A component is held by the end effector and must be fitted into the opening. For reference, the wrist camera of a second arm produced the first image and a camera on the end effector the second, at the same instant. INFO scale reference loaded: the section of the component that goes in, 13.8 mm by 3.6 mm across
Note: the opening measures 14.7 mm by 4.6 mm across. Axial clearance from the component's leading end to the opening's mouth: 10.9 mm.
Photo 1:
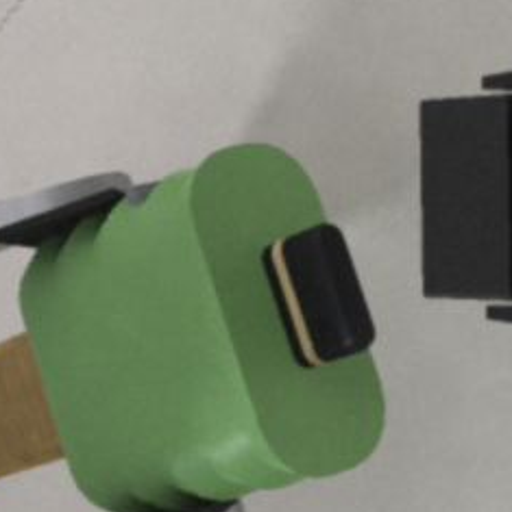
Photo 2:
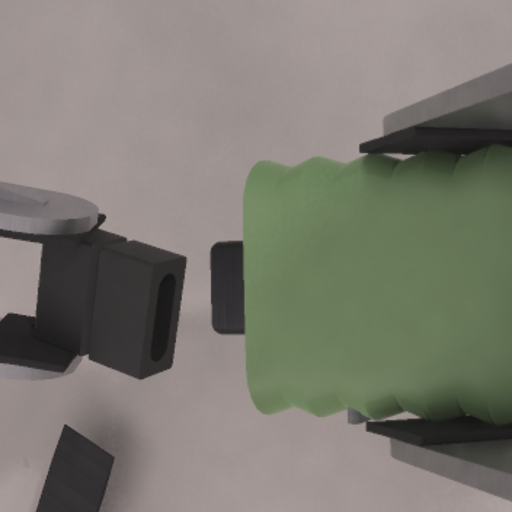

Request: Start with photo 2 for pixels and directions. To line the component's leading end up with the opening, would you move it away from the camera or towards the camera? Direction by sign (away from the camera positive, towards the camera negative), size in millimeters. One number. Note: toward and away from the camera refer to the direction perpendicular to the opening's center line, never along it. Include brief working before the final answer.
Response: Photo 2: leading end at (216, 288), opening at (163, 318)
Photo 1: leading end at (347, 284), opening at (450, 198)
Let g be the gap along the axis, d the offset away from photo 2's camera, and s the offset downward in photo 2
s ≈ -7.0 mm
In photo 2 it looks 6.0 mm out along the axis: 0.84 g + 0.53 d + 0.01 s = 6.0
In photo 1 it looks 10.5 mm out along the axis: 0.78 g - 0.58 d + 0.22 s = 10.5
Solving: g = 11.0 mm, d = -6.0 mm
Answer: 6.0
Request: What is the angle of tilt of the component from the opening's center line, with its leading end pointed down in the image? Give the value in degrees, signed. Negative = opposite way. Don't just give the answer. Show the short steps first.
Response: Leading end at (216, 288)
30 mm back along its center line: (409, 285)
If it were straight, that would be at (398, 348)
The difference has a component of 62.8 px up in the image
At about 7.38 px/mm, that's 62.8 / 7.38 = 8.5 mm
Its rear end leans asin(8.5 / 30) = 16° that way, so its leading end points down in the image
Answer: 16
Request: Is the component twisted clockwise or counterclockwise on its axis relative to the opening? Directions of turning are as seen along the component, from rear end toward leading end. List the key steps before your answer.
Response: Across its leading end, its midline runs from (215, 244) to (217, 331)
Matched to the opening, that would run from (212, 244) to (220, 330)
So it's rolled about 9° clockwise
Answer: Clockwise
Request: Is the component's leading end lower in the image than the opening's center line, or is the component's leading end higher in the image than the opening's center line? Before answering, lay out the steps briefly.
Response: Leading end at (216, 288), opening at (163, 318)
Gap along the axis ≈ 10.9 mm
Pushed straight in, it lands at (158, 268)
Its miss has a component of 45.1 px up in the image
Scale that way ≈ 6.43 px/mm
Offset = 45.1 / 6.43 = 7.0 mm
Answer: Higher
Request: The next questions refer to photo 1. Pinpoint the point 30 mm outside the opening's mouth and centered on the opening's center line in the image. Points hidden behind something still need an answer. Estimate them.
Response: (238, 201)
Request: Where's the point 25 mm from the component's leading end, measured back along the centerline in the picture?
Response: (204, 338)
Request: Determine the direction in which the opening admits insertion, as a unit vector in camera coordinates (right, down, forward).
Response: [0.71, -0.01, -0.70]
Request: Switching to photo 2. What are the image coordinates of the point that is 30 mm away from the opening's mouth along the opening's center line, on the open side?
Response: (328, 377)
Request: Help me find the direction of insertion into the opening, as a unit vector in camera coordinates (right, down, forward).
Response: [-0.84, -0.27, 0.48]
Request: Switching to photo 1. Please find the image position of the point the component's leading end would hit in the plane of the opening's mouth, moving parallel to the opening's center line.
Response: (431, 287)
